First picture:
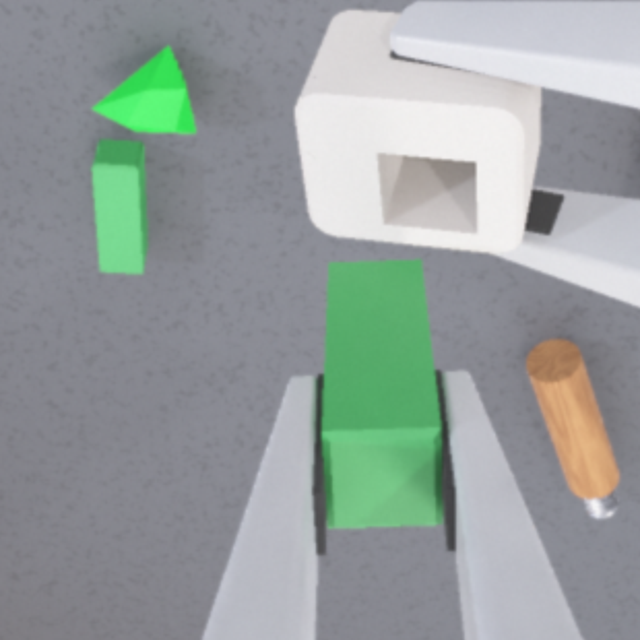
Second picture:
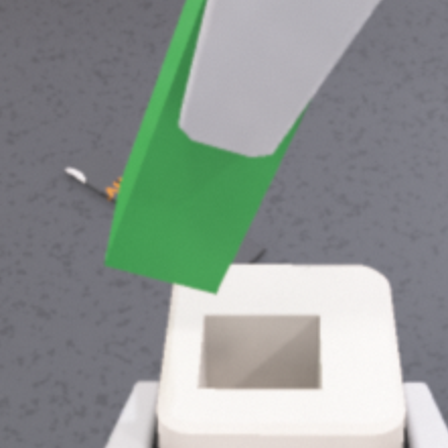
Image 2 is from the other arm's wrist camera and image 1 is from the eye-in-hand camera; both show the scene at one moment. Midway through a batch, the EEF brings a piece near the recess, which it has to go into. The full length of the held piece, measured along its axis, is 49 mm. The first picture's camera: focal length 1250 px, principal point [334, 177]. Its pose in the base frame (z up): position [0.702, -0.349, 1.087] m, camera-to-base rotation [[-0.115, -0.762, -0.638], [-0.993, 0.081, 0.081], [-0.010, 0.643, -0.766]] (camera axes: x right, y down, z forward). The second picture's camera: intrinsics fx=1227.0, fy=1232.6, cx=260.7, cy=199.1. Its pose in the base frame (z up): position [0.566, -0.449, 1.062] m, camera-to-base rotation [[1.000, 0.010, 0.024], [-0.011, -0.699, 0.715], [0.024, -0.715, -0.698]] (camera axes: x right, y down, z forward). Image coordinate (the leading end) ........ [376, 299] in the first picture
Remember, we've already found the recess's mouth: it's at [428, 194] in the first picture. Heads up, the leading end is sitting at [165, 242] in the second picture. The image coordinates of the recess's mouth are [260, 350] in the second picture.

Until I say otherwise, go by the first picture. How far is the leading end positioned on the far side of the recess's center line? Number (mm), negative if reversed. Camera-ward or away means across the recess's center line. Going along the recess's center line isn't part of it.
13.9
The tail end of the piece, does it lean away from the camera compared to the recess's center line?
no
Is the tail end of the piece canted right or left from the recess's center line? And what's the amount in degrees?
9° right
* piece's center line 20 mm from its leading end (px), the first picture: [378, 363]
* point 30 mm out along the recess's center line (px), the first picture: [390, 334]
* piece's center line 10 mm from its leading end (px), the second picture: [186, 191]
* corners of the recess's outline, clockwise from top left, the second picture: [203, 314], [319, 314], [322, 390], [196, 389]
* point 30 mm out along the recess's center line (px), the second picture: [259, 150]
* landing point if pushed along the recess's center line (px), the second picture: [169, 319]
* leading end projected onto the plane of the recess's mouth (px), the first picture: [392, 245]
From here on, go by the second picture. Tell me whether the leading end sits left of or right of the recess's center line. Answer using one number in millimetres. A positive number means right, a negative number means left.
-12.2
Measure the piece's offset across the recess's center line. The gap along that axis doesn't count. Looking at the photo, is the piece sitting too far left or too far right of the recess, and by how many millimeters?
Too far left, 12.2 mm
